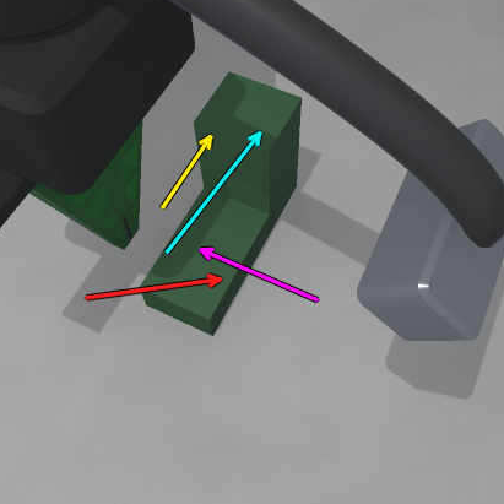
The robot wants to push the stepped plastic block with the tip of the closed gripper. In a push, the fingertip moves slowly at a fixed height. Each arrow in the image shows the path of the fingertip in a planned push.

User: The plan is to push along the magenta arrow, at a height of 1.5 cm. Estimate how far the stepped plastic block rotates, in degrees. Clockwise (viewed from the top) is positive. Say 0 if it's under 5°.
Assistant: 26
